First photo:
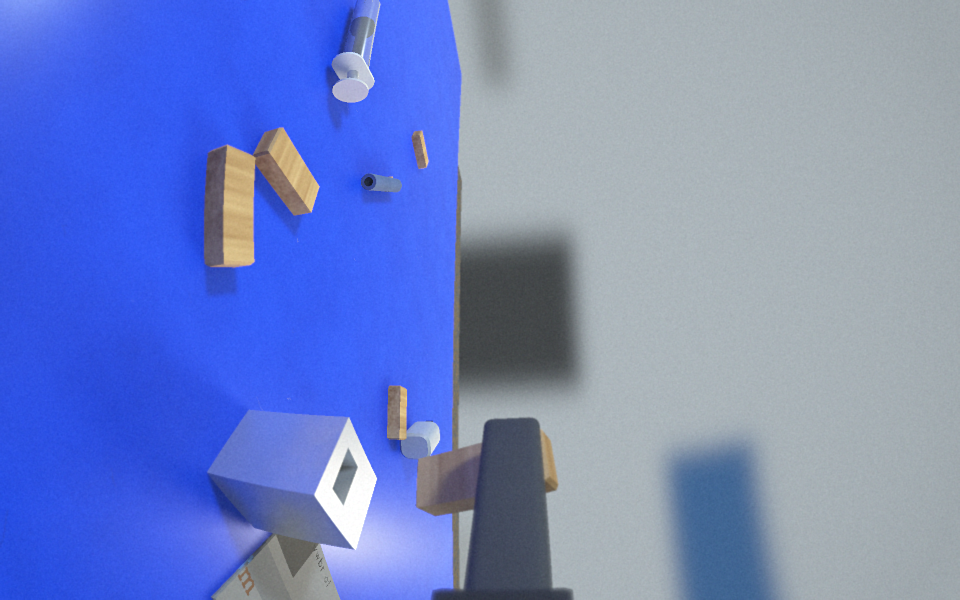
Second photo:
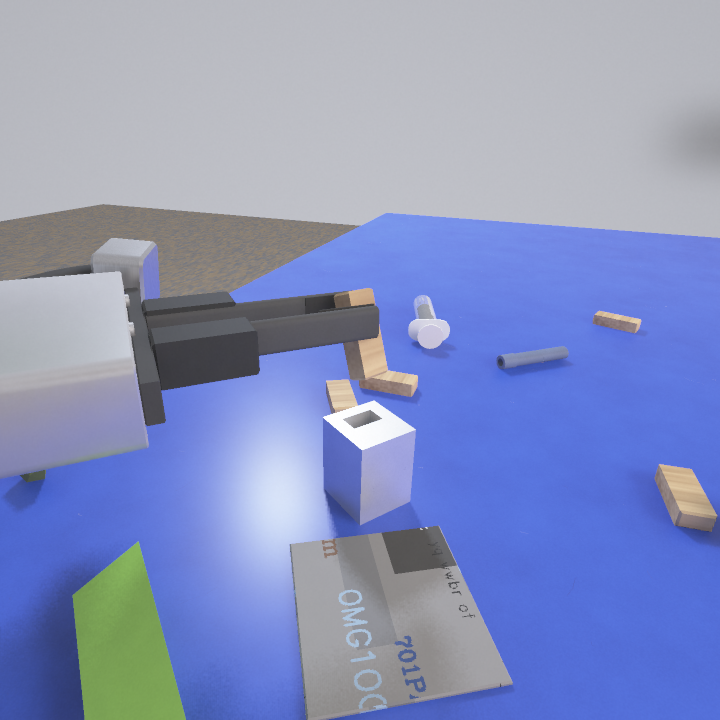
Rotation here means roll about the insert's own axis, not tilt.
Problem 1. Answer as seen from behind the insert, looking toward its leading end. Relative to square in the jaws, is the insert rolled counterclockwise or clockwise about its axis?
counterclockwise
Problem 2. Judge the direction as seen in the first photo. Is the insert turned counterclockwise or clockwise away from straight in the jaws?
counterclockwise
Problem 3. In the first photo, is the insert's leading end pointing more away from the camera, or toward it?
away
